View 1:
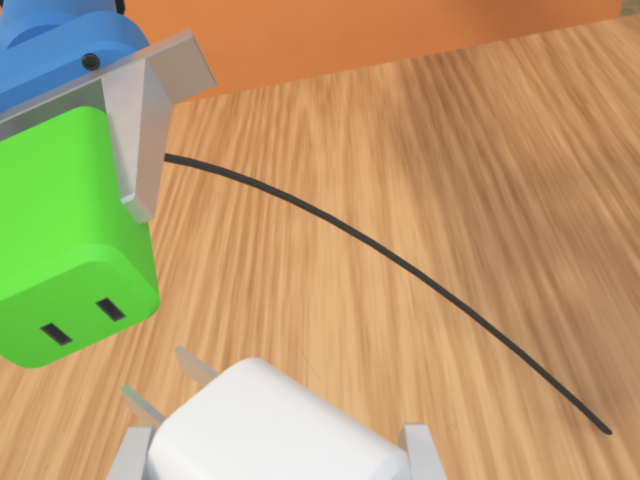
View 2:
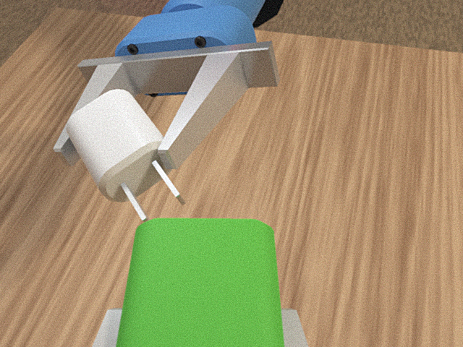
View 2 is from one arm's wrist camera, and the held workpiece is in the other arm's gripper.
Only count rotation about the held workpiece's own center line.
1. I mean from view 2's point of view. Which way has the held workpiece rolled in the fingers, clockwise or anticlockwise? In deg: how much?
Clockwise, 9 degrees
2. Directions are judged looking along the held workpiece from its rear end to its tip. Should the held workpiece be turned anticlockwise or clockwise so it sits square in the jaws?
Clockwise
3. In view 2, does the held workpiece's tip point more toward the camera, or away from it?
Toward
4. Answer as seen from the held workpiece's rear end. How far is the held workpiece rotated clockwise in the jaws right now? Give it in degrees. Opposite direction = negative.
-9
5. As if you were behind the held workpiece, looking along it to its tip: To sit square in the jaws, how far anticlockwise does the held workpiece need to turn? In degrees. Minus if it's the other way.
-9
